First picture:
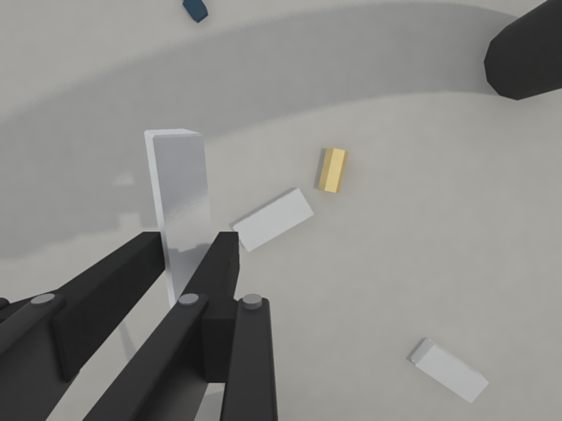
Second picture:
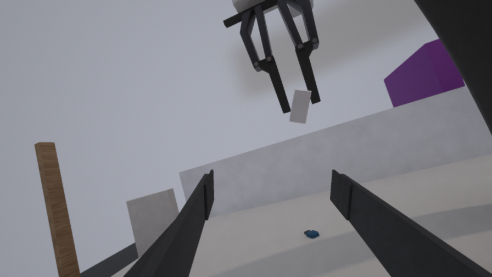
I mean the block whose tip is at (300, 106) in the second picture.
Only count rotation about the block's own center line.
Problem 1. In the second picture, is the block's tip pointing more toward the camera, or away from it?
Toward
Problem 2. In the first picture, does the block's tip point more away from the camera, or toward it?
Away
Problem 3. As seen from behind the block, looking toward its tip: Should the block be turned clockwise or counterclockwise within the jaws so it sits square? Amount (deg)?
Clockwise, 27 degrees
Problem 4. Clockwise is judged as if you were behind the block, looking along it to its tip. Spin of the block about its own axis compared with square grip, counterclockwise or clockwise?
Counterclockwise
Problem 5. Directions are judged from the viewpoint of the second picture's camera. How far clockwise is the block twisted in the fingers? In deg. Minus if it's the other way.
27
